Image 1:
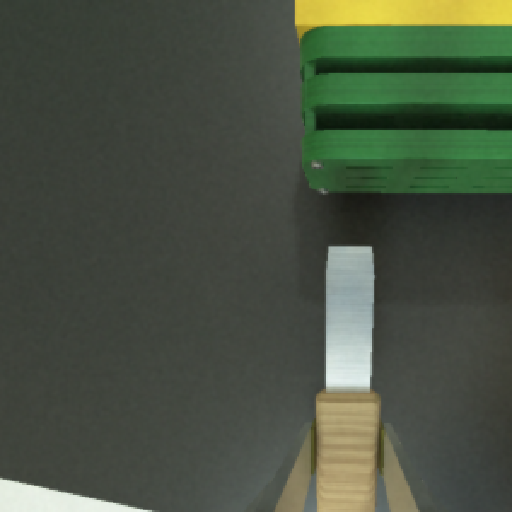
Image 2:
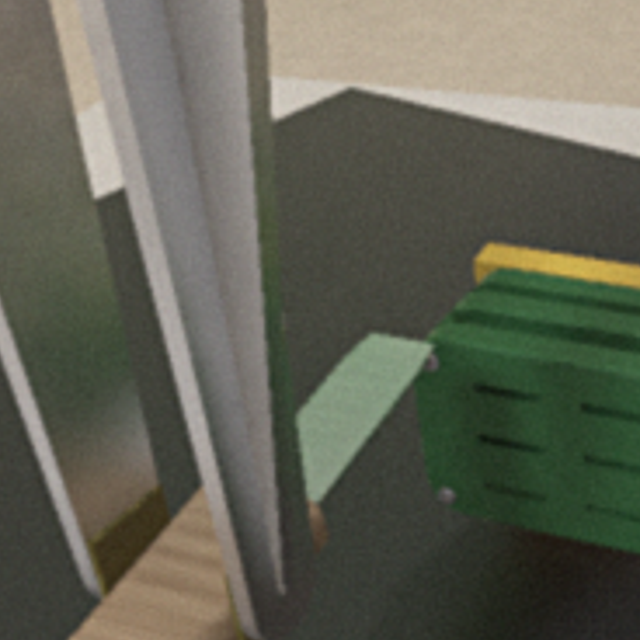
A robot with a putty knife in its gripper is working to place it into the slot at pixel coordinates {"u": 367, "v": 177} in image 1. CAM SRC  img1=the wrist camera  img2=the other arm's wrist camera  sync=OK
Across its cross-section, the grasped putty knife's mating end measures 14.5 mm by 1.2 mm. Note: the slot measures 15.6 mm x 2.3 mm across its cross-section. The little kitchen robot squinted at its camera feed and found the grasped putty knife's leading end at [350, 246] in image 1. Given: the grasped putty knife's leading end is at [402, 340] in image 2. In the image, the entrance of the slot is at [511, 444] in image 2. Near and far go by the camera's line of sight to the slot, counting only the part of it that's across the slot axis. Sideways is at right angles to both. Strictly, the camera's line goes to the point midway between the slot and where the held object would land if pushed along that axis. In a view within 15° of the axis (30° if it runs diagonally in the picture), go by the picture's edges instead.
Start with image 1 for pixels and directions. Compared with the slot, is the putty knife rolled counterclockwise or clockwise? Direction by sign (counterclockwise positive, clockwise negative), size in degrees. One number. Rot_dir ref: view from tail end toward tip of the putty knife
0
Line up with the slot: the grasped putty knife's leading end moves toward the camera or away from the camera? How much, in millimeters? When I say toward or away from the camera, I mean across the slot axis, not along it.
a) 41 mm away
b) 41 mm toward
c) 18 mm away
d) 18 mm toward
a
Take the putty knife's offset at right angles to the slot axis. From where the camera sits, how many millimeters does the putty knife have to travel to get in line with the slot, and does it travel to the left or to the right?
5 mm, to the right
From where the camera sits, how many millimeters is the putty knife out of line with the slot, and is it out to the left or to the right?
5 mm, to the left
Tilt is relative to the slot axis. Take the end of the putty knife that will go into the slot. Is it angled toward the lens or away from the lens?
Toward the lens
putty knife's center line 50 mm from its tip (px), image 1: [347, 406]
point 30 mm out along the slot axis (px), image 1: [365, 263]
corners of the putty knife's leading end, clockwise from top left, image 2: [371, 333], [433, 344], [434, 347], [372, 336]
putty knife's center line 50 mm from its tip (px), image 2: [256, 524]
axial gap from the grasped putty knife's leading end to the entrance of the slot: 28 mm
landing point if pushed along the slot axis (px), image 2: [468, 272]
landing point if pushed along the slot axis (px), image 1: [351, 139]
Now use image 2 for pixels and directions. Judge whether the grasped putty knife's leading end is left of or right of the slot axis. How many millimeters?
left, 30 mm
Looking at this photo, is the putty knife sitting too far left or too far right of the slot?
It's sitting too far left.
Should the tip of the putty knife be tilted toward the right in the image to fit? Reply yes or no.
yes
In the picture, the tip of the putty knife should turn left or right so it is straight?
right
